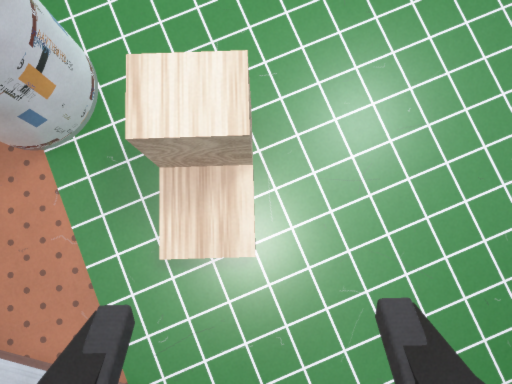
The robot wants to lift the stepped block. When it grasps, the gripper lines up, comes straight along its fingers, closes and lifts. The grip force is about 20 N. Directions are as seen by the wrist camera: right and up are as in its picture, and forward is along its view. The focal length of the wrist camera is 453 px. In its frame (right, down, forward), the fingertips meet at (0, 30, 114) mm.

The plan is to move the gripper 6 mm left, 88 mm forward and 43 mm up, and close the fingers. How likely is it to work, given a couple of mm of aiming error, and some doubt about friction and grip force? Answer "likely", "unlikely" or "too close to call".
unlikely

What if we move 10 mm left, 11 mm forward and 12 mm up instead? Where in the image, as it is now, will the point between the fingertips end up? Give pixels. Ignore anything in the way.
(218, 255)

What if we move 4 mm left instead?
(237, 310)

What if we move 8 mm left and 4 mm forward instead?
(221, 307)
